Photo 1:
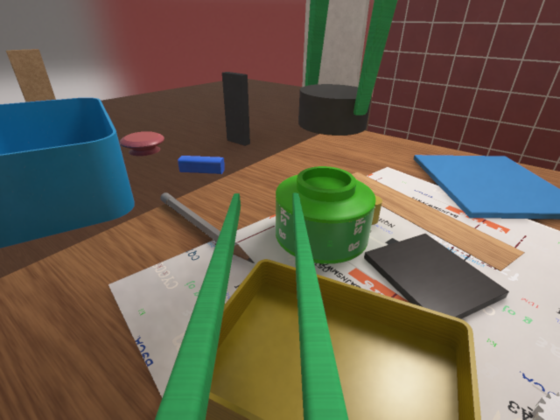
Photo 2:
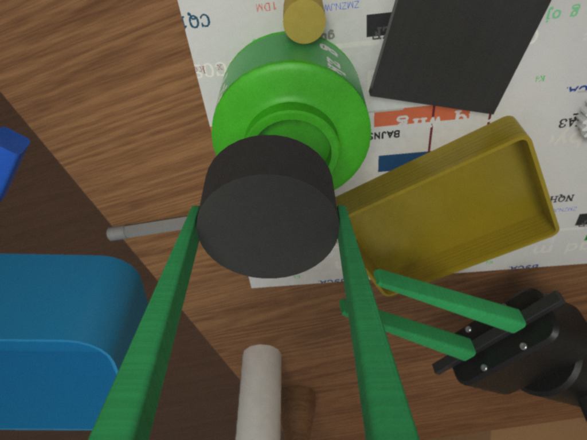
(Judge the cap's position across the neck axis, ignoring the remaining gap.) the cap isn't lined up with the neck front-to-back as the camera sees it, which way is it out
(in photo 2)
forward, toward the camera
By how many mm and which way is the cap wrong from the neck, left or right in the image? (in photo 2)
10.1 mm left
